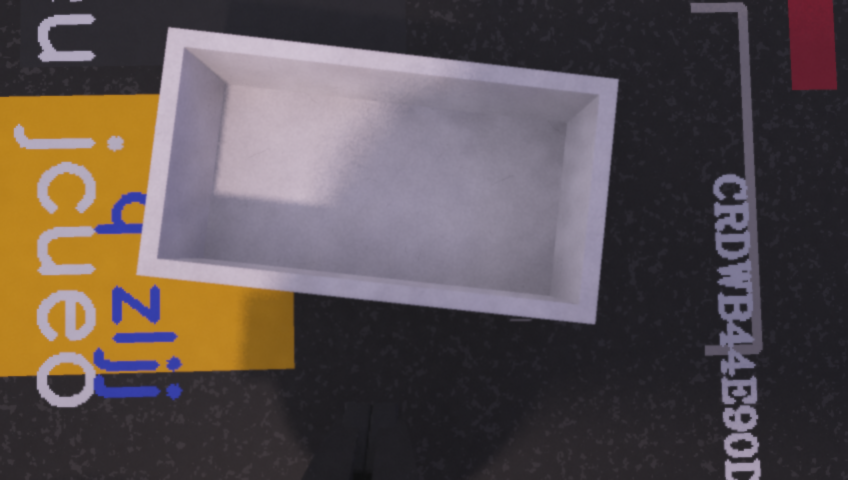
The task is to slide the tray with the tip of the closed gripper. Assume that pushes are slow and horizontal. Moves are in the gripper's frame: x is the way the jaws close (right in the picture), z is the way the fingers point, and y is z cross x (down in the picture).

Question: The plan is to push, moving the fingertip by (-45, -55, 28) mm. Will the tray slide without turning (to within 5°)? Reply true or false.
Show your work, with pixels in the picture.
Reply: The push goes from (372, 412) to (202, 167).
In the picture, it goes mostly up.
The center of mass is at (385, 186).
The push's line passes left of the center of mass.
Pushing up, left of the center of mass, turns it clockwise.
Answer: false
